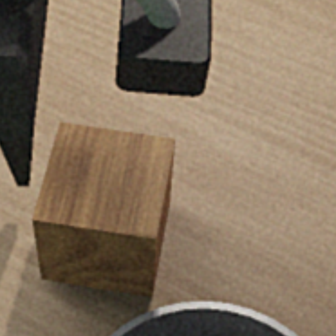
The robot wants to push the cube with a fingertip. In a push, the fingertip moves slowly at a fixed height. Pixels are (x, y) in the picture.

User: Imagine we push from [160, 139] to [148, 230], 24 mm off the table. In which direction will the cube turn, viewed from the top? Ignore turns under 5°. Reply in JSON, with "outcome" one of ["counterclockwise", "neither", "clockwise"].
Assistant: {"outcome": "clockwise"}
